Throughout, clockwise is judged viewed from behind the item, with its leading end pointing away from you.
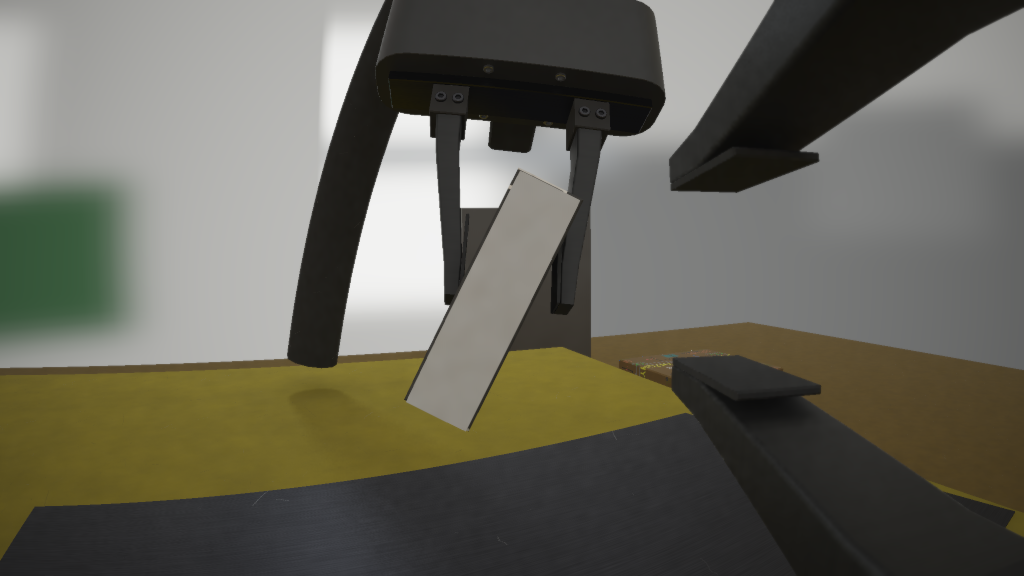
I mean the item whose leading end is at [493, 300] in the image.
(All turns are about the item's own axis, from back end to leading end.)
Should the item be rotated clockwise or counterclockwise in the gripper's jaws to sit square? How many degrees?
21.5 deg clockwise

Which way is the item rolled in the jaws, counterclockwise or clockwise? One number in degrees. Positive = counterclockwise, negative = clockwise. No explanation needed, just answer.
21.5

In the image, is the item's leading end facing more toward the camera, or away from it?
Toward
